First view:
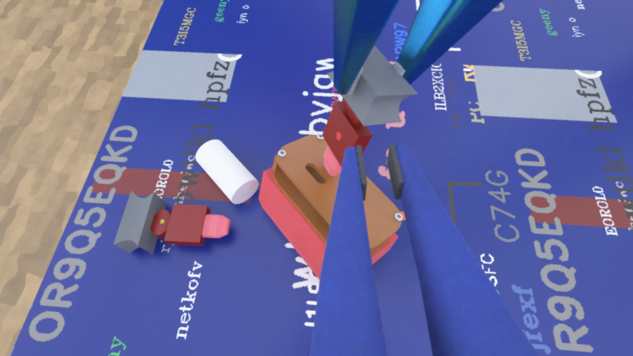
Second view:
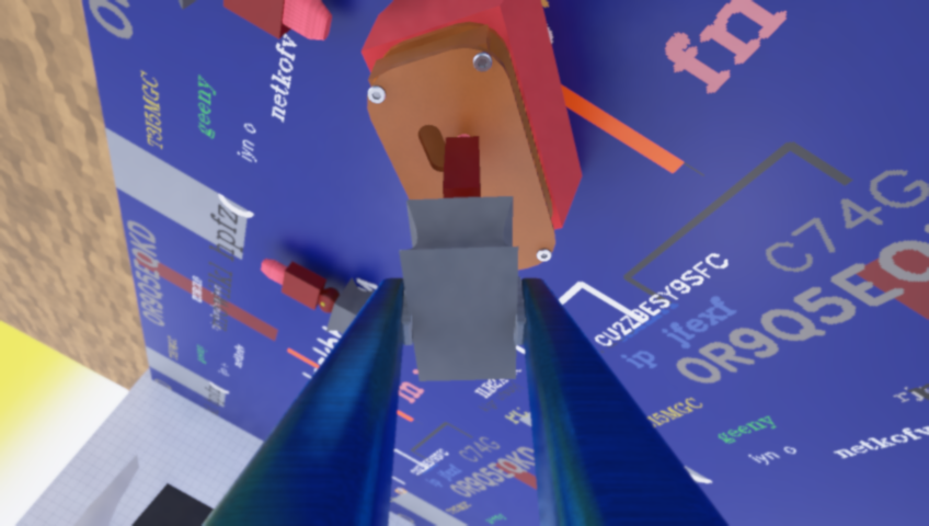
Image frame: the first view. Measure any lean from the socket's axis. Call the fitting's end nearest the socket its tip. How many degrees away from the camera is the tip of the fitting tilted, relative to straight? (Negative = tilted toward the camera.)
-3°
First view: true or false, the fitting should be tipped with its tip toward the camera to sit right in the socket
false
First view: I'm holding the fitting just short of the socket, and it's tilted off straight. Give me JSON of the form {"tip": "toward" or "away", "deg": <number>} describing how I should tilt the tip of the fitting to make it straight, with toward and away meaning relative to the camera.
{"tip": "away", "deg": 3}
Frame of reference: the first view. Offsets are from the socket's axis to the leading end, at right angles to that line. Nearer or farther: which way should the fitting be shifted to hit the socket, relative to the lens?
Nearer
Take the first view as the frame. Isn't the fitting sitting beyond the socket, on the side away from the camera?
Yes
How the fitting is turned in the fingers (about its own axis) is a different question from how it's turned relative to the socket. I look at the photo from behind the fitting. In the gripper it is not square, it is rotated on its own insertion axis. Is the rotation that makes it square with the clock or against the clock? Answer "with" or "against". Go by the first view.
with
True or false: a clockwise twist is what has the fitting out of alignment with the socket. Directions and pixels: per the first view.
True
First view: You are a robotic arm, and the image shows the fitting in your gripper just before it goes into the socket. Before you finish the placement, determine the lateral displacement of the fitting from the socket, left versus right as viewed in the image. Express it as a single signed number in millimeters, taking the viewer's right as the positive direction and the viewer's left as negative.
+7 mm
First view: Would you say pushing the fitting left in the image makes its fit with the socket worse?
No
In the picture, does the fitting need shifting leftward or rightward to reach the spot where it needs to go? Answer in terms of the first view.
It needs shifting leftward.
